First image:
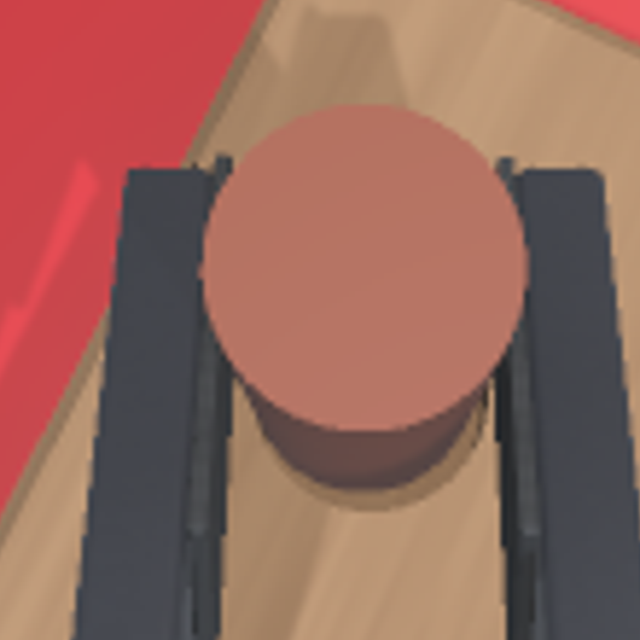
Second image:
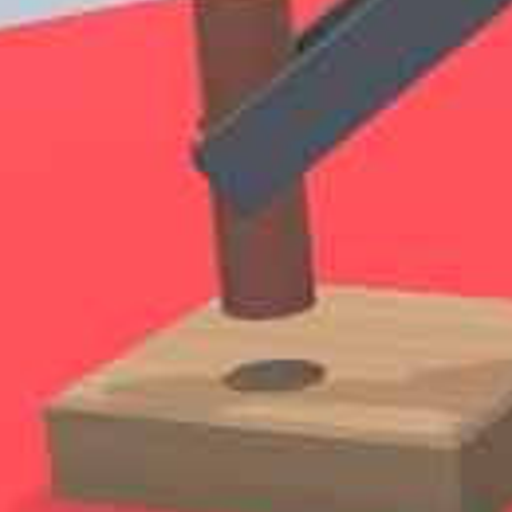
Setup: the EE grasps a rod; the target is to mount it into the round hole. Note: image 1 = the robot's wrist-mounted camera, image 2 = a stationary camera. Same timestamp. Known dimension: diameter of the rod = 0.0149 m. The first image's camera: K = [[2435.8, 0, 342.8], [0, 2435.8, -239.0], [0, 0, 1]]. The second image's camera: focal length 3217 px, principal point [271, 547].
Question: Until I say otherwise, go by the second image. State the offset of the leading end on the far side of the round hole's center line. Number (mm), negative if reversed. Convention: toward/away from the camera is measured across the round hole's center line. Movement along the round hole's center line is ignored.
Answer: -0.6
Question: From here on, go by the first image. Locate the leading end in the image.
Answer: [363, 374]
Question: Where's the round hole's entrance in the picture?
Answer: [371, 389]
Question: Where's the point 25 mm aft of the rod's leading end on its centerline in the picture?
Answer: [363, 330]
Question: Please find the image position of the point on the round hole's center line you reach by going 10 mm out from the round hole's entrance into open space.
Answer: [371, 375]
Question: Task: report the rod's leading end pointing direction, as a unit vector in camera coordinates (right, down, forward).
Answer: [0.01, 0.34, 0.94]
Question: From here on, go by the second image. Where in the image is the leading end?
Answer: [268, 305]
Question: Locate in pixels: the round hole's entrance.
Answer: [274, 376]
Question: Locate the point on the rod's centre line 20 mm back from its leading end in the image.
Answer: [257, 181]
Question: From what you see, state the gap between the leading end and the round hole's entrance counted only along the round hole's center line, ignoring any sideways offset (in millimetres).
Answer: 12.0
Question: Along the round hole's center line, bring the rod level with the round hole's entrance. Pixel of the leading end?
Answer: [275, 377]
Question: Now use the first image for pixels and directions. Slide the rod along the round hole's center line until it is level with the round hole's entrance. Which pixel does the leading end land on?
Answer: [363, 391]
